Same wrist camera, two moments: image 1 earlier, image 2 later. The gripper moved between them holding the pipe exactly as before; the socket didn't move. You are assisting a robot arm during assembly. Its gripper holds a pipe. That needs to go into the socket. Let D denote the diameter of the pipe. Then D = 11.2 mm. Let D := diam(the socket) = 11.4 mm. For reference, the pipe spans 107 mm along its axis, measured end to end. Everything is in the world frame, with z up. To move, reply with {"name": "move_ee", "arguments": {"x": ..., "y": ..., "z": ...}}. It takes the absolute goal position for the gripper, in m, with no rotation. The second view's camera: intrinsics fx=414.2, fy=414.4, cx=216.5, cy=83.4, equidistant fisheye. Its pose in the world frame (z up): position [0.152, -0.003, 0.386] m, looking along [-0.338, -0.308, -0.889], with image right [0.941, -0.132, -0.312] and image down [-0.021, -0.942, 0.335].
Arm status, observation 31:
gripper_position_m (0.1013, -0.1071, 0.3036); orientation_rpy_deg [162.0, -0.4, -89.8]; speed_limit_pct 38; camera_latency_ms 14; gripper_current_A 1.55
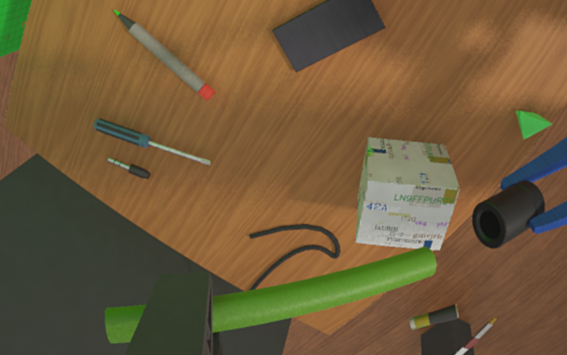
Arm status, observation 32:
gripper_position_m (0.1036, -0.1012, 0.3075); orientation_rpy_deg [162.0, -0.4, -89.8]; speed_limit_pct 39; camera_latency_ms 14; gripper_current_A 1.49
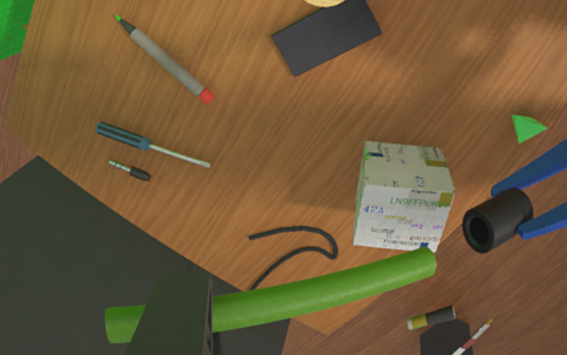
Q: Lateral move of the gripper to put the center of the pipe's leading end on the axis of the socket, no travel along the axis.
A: {"name": "move_ee", "arguments": {"x": 0.1028, "y": -0.1008, "z": 0.3062}}

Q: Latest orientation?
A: [162.0, -0.4, -89.8]
